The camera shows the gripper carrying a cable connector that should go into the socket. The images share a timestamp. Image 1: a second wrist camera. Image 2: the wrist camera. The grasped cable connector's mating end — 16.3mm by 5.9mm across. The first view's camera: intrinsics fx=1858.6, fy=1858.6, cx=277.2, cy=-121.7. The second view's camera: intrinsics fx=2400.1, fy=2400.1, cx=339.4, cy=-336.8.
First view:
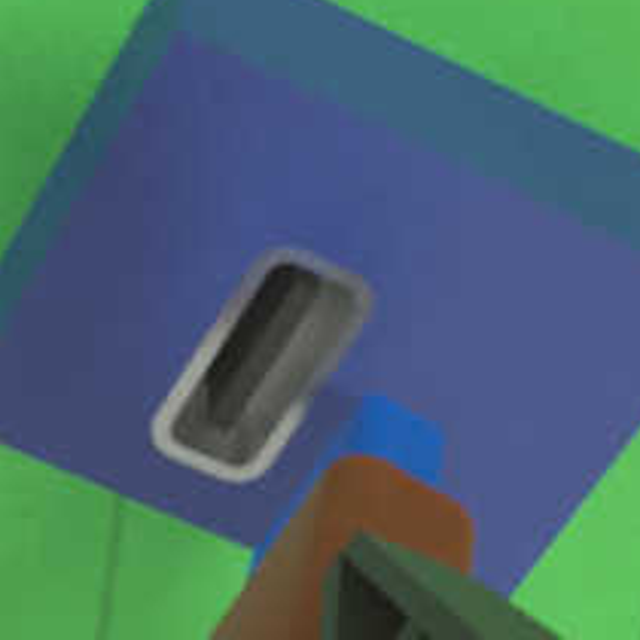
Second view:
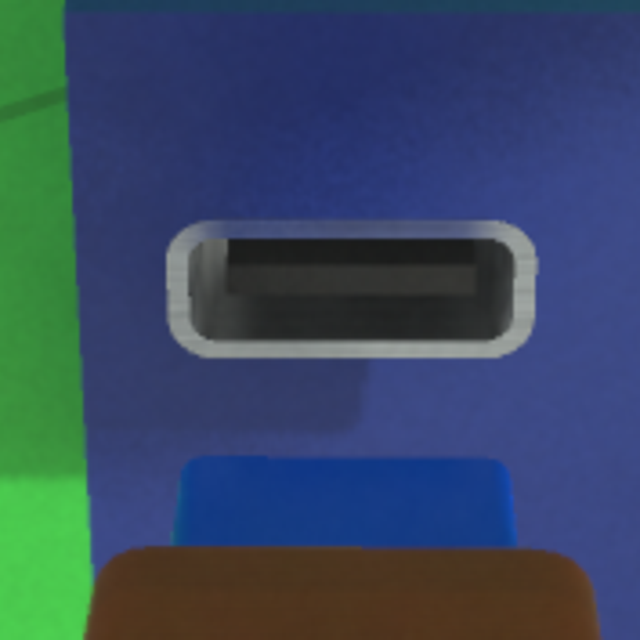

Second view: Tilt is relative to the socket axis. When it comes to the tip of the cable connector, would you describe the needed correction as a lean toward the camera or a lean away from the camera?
Toward

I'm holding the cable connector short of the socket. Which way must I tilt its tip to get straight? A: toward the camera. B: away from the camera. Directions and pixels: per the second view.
A

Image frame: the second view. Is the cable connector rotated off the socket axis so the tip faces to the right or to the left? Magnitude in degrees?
1° right

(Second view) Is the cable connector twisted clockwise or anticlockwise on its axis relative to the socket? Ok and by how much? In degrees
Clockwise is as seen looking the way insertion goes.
0°

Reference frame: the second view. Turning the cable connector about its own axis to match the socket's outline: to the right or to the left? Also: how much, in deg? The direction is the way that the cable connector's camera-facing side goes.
0°

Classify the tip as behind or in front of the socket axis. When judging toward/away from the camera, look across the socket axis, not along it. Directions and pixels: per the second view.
behind

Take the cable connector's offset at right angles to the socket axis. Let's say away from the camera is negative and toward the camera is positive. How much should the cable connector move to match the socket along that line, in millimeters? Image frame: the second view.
+6.4 mm
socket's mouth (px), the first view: (261, 367)
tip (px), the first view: (346, 499)
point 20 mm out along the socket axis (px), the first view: (257, 588)
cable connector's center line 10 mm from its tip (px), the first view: (323, 606)
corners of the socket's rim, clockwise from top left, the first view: (278, 254), (365, 294), (245, 473), (161, 437)
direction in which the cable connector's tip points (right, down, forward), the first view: [0.17, -0.31, 0.93]
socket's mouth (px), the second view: (351, 289)
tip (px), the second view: (345, 508)
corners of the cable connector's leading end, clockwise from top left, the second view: (180, 453), (510, 455), (509, 563), (181, 561)
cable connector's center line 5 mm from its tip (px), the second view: (344, 567)
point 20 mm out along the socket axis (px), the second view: (353, 574)
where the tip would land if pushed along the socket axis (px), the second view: (345, 389)
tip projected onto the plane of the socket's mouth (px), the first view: (342, 407)
